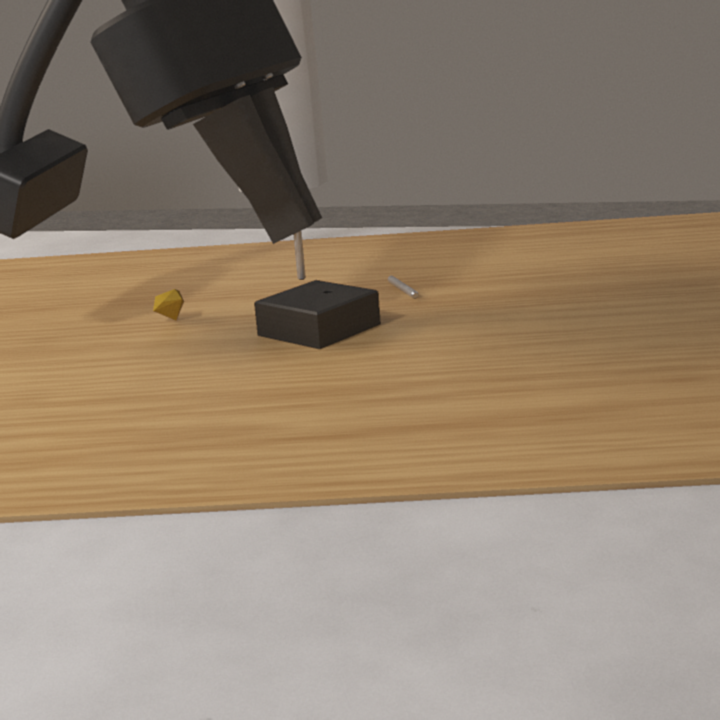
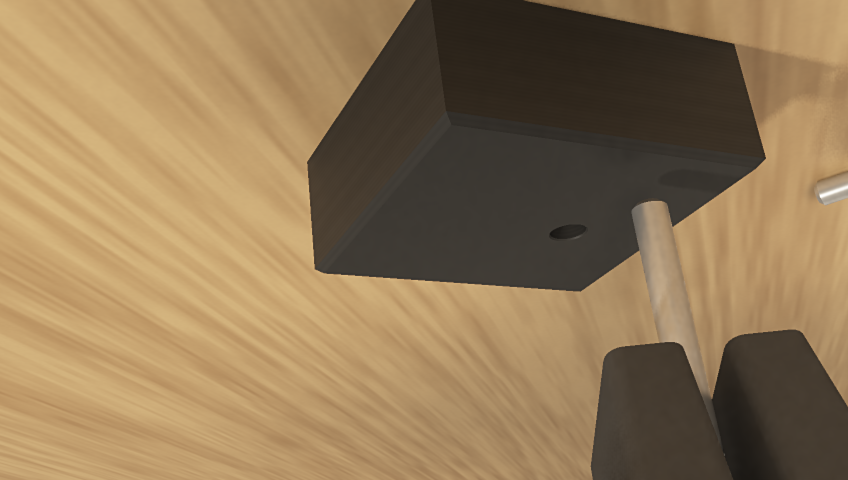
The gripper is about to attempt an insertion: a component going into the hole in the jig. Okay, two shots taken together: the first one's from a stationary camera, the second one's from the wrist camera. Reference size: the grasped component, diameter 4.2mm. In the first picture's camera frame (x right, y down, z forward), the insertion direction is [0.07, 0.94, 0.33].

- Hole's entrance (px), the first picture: [328, 291]
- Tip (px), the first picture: [301, 279]
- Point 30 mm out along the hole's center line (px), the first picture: [322, 230]
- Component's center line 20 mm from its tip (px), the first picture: [298, 239]
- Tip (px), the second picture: [648, 203]
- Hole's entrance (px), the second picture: [568, 232]
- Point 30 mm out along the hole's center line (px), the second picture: [609, 459]
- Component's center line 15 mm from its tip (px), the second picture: [674, 324]
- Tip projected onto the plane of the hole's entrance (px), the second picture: [641, 172]
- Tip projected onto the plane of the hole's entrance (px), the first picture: [302, 287]
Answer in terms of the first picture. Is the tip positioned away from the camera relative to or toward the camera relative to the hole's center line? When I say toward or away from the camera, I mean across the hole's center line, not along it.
Away
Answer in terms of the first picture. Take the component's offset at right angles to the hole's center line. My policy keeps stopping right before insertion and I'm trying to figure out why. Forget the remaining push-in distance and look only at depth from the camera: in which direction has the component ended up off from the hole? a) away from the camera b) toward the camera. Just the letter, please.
a
